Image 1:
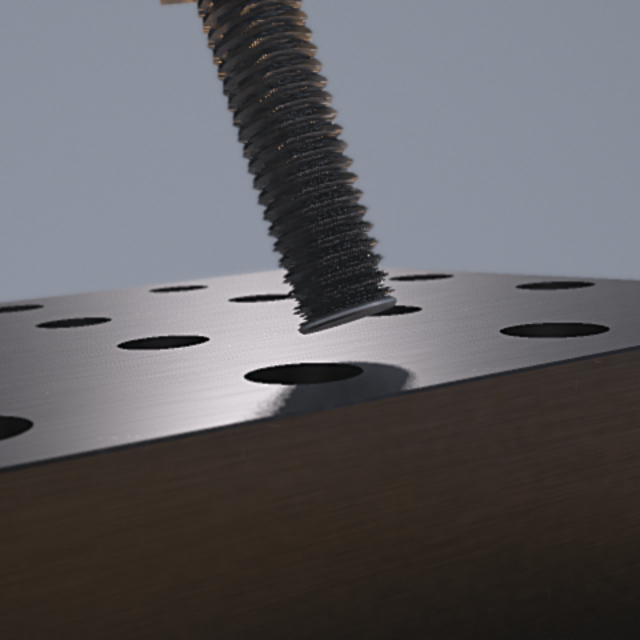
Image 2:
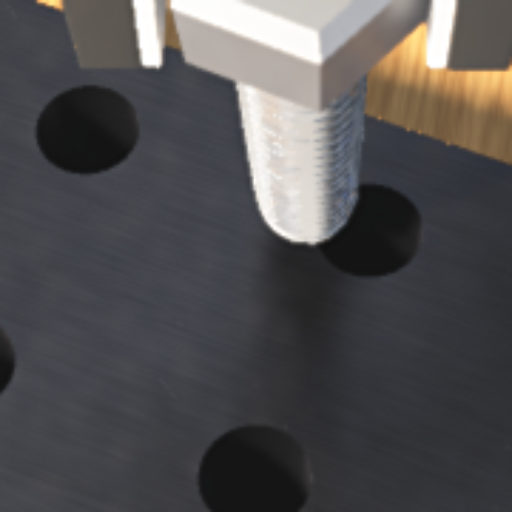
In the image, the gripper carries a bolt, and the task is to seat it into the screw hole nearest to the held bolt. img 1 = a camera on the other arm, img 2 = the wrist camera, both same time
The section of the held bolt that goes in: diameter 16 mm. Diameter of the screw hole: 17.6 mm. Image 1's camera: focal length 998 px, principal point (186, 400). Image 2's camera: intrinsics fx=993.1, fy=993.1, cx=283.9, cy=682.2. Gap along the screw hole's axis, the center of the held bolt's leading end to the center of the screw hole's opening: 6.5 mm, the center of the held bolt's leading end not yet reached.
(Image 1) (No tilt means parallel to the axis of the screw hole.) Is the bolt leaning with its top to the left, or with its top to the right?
Top to the left
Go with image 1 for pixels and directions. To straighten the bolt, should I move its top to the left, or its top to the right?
Top to the right
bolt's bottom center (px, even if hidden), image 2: (306, 192)
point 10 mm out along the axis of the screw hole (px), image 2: (373, 186)
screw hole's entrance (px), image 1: (303, 373)
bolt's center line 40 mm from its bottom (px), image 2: (301, 57)
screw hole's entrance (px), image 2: (369, 230)
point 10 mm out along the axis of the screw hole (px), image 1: (299, 305)
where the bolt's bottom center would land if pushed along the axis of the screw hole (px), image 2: (306, 220)
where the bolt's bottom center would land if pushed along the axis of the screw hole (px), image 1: (350, 361)
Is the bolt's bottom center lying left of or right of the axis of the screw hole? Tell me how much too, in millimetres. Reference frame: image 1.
right, 7.1 mm
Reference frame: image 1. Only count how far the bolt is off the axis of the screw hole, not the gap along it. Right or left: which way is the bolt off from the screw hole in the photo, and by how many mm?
Right, 7.1 mm
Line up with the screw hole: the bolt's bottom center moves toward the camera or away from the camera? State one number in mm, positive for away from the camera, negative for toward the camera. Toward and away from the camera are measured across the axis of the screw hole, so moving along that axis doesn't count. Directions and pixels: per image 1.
-7.5
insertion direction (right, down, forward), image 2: [0.01, 0.22, 0.97]
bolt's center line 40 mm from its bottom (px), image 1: (269, 70)
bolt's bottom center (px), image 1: (348, 319)
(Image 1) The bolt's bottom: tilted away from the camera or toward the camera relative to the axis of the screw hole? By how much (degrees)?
toward, 12°
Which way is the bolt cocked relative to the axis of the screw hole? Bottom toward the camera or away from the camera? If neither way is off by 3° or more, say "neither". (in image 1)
toward
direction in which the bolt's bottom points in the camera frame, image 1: [0.30, 0.95, -0.03]
